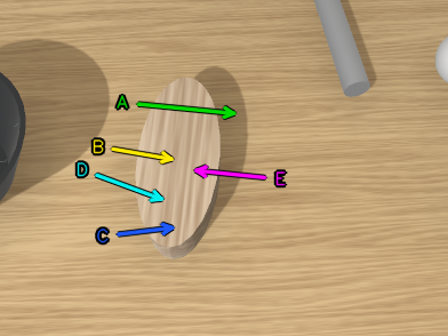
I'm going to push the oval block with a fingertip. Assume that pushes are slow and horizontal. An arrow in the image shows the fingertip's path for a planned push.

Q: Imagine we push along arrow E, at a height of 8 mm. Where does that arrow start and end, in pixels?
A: From (264, 177) to (196, 170)

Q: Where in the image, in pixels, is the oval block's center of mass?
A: (180, 163)

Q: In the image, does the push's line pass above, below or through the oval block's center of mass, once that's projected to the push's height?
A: Through it

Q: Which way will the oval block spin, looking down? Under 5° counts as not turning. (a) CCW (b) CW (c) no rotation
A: c
